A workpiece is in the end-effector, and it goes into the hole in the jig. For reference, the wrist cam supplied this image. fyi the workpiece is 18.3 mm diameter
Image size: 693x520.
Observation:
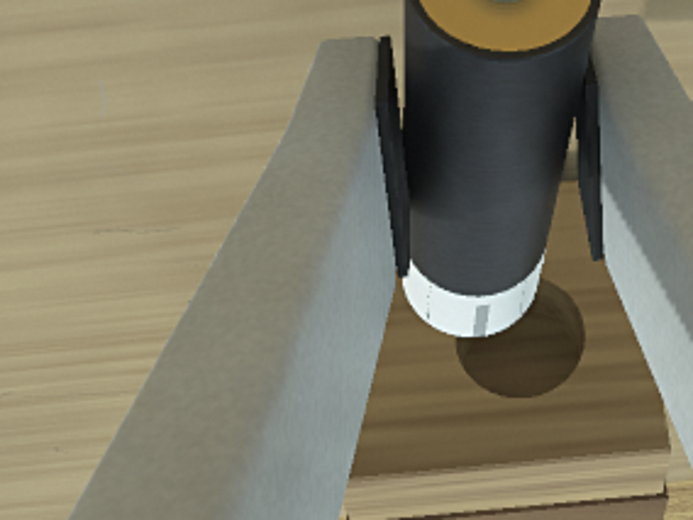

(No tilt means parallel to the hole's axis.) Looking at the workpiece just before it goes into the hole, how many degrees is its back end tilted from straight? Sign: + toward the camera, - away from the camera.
+2.2°
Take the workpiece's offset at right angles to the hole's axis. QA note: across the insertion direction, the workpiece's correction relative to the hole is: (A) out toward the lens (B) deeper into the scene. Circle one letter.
B
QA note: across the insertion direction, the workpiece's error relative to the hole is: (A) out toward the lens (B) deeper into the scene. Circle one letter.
A
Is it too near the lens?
Yes
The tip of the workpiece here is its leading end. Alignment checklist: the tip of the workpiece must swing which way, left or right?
right
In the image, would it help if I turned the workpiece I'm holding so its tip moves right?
Yes
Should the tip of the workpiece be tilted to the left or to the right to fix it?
The tip should be tilted to the right.
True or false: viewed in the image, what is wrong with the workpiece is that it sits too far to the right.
False
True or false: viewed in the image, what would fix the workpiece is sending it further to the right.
True
